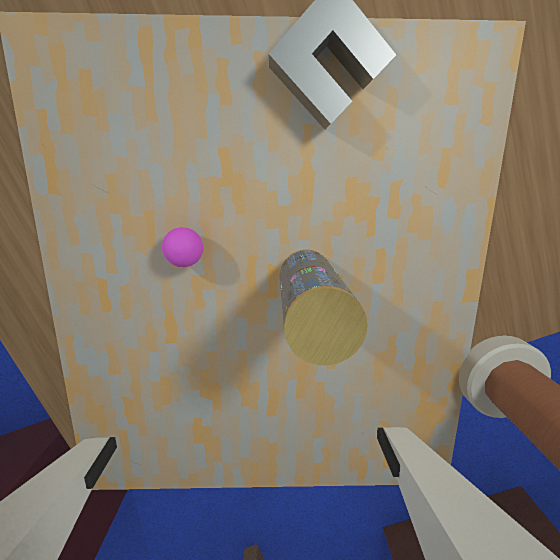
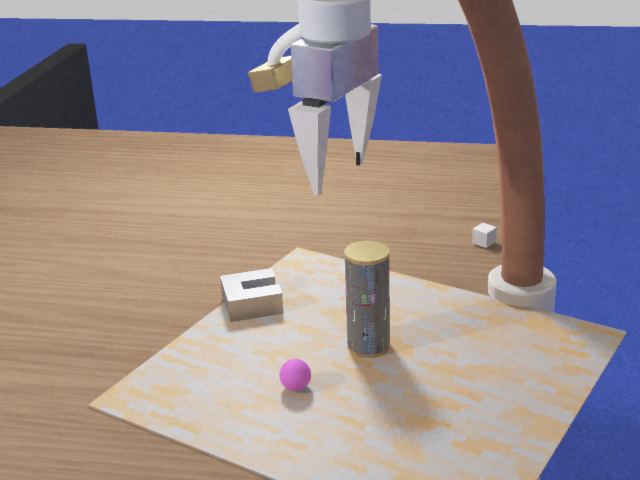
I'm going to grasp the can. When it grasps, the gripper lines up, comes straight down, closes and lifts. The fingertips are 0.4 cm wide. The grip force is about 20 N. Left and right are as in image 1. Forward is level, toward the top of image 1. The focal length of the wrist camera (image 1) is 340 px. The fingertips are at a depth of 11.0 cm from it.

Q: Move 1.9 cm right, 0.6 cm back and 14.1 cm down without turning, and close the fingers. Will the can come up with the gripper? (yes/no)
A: no
